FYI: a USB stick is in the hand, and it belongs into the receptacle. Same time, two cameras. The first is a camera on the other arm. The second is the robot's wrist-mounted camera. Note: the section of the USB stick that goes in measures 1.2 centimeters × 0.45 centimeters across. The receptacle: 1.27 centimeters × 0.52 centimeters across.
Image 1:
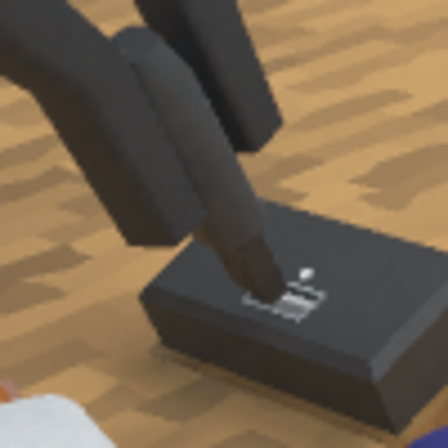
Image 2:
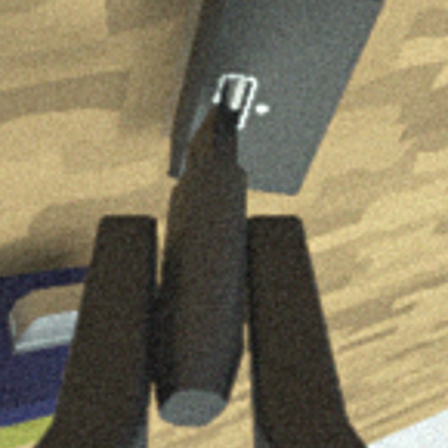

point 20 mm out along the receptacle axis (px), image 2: [232, 201]
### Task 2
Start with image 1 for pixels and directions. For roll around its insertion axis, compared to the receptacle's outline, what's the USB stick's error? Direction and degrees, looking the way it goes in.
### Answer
Clockwise 14°
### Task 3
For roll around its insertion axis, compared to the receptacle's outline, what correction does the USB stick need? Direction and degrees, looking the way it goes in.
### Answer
Counterclockwise 14°
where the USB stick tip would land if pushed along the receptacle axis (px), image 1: [273, 312]
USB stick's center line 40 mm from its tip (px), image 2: [194, 371]
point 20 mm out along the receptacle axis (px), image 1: [237, 195]
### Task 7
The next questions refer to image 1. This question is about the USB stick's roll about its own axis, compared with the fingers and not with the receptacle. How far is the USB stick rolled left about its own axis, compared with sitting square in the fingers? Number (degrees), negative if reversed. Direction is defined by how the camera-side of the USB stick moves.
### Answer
24
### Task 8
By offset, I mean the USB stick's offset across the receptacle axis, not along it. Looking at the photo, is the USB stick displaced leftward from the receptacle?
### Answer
Yes
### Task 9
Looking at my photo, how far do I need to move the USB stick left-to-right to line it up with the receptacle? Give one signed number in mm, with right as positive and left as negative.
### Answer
+2.4 mm
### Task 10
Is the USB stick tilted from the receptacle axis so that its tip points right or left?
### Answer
right
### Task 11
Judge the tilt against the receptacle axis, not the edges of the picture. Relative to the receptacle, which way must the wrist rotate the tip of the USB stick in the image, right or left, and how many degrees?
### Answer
Left, 3 degrees
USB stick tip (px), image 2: [212, 126]
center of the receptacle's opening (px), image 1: [283, 297]
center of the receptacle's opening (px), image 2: [232, 102]
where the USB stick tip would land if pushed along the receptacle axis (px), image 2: [213, 102]
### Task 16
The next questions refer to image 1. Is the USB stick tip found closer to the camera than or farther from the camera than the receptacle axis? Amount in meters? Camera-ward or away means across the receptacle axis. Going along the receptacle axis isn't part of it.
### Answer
closer, 0.0023 m
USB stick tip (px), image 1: [261, 285]
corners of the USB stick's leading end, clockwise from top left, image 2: [215, 100], [239, 109], [210, 151], [186, 143]
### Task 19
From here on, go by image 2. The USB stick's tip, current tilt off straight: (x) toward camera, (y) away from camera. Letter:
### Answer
y
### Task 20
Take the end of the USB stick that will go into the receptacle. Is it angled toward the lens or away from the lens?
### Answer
Away from the lens
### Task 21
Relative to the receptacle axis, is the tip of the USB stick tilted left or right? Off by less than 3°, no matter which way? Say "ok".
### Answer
ok
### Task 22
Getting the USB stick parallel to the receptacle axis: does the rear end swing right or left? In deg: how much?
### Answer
right, 2°
